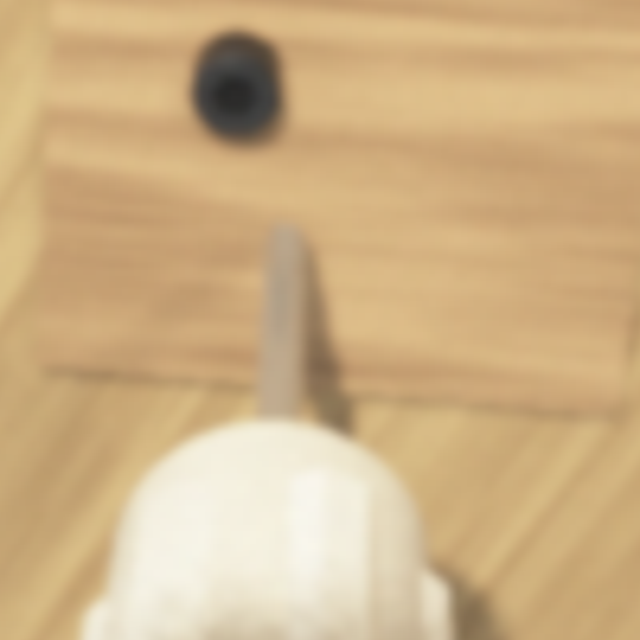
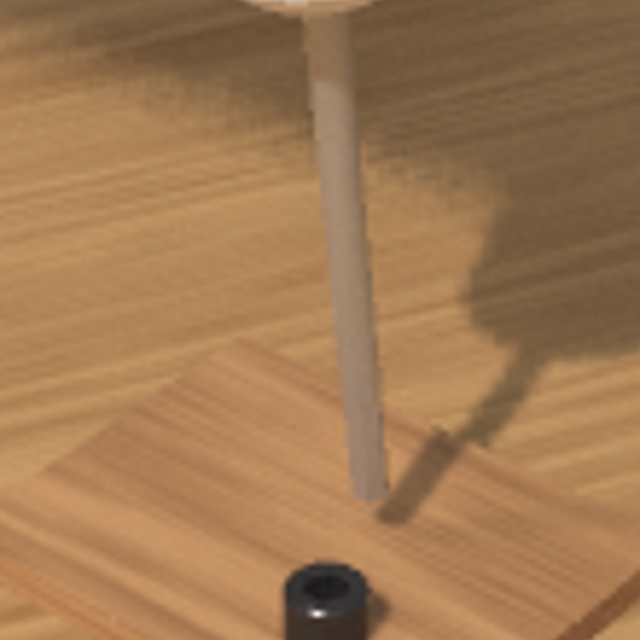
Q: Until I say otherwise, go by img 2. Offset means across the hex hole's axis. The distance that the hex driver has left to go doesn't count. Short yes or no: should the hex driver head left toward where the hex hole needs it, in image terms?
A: Yes
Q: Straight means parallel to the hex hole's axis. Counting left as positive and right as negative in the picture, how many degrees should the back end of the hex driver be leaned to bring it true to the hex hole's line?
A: -5°
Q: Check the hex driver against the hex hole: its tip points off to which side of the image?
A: Right
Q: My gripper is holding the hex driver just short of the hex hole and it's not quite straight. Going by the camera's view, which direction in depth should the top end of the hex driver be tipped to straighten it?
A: Away from the camera
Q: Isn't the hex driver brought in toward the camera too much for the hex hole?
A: No
